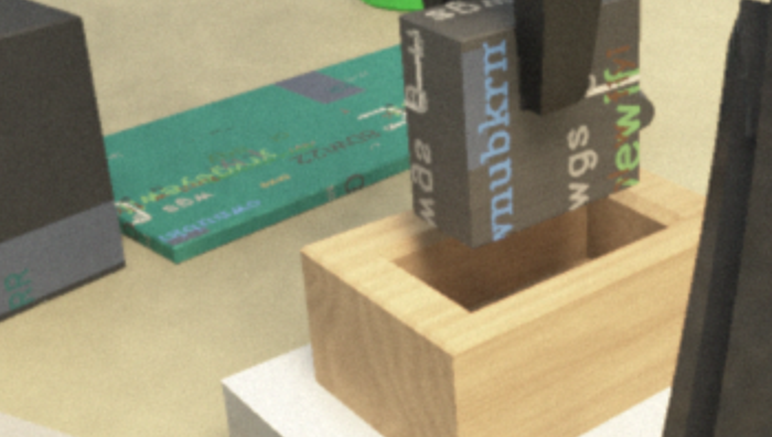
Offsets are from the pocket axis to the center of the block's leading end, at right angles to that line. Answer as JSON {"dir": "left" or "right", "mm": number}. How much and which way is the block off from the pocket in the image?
{"dir": "left", "mm": 0.7}
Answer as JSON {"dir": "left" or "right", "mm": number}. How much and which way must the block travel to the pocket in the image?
{"dir": "right", "mm": 0.7}
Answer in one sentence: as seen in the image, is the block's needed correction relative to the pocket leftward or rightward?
Its needed correction is rightward.
